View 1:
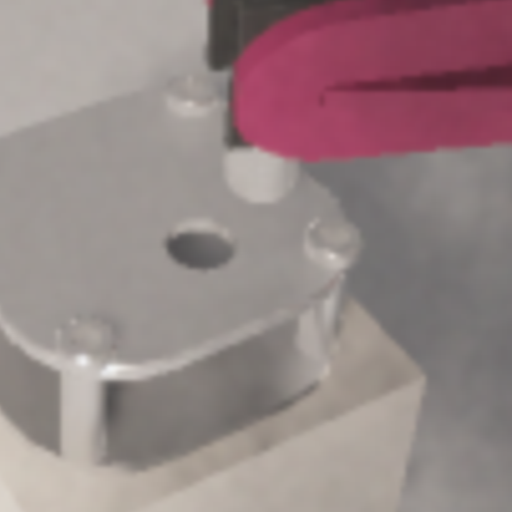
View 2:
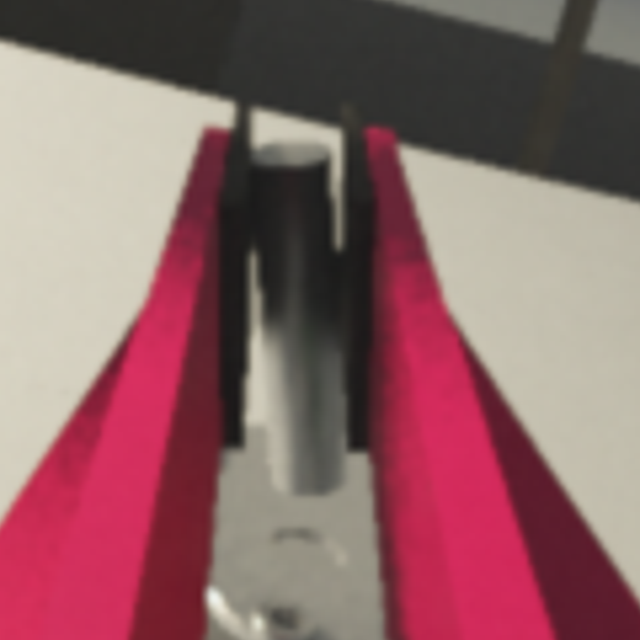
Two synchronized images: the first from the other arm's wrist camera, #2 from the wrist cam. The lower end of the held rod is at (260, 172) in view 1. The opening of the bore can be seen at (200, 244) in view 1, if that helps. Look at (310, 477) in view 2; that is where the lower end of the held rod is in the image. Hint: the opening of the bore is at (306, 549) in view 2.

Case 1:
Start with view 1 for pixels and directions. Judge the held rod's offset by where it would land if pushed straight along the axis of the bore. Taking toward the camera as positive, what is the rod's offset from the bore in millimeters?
1 mm
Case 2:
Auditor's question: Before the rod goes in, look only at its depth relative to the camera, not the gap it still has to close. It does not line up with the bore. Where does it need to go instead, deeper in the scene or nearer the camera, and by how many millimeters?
Deeper in the scene, 1 mm
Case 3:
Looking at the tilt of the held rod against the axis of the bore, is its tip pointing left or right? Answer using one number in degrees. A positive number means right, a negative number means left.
-1
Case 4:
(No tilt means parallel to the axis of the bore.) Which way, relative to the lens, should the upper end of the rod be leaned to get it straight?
Away from the lens
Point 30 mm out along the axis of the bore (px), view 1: (220, 33)
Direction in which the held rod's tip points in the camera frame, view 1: [-0.04, 0.55, 0.84]
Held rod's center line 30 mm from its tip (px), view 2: (292, 192)
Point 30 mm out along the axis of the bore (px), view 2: (376, 308)
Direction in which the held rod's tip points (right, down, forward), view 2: [0.03, 0.98, 0.20]
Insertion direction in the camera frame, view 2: [-0.26, 0.94, 0.23]
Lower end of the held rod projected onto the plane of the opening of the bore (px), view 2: (283, 574)
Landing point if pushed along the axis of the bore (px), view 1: (250, 255)
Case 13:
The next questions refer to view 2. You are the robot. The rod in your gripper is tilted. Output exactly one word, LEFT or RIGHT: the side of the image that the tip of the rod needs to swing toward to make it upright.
LEFT
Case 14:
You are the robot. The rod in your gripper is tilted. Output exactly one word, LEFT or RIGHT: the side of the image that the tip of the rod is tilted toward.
RIGHT
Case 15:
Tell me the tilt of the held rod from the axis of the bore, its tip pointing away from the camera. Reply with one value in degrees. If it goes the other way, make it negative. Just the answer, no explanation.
-1
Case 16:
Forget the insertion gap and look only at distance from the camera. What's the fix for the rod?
Move it away from the camera.
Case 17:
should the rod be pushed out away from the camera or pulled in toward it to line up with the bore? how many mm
pushed out away from the camera, 6 mm
